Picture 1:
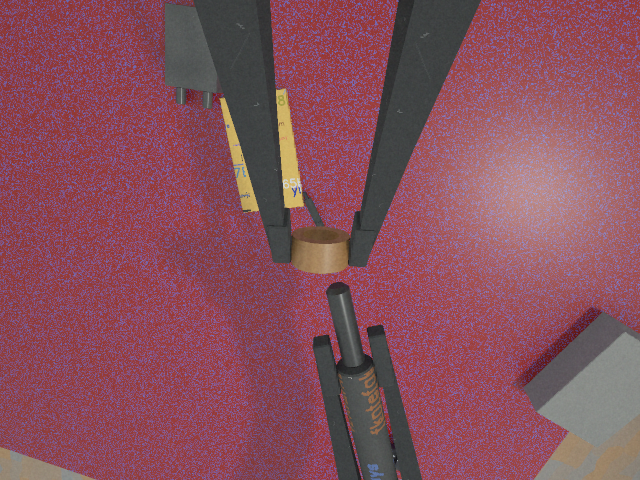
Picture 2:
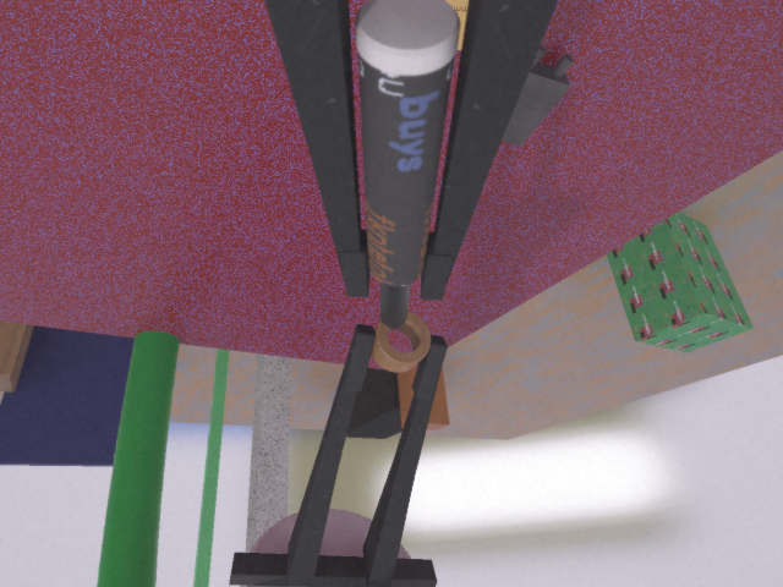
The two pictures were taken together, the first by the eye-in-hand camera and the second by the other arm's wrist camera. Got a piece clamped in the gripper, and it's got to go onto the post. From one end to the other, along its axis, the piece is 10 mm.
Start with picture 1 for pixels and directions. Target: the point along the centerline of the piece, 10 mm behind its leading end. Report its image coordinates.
[320, 235]

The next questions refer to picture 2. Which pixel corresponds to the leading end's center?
[404, 335]

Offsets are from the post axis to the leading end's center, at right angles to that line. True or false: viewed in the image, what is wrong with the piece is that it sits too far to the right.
True

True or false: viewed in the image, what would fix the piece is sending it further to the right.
False

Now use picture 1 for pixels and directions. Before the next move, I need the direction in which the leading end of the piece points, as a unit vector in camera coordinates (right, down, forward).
[-0.05, 0.95, 0.31]

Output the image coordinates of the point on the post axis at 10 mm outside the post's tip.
[330, 260]

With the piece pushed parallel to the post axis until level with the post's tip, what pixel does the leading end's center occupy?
[325, 289]

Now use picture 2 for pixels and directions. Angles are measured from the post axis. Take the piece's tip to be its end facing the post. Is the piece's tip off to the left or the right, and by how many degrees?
The right, 15°

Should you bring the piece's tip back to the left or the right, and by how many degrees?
The left, 15°

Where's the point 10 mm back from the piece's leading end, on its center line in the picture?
[395, 345]

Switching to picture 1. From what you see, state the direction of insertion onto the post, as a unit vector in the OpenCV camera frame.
[0.22, 0.93, 0.31]

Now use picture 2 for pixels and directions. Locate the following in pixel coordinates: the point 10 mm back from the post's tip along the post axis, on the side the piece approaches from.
[392, 329]

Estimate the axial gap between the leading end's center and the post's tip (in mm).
11 mm

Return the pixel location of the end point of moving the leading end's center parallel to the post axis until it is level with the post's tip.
[405, 323]

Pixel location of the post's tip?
[393, 317]

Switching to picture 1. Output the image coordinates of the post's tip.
[336, 285]

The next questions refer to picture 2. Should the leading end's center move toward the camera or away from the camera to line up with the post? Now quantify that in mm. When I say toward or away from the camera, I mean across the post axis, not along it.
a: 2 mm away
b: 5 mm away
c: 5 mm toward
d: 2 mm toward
a

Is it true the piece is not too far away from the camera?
Yes

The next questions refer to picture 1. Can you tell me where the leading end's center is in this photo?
[319, 262]
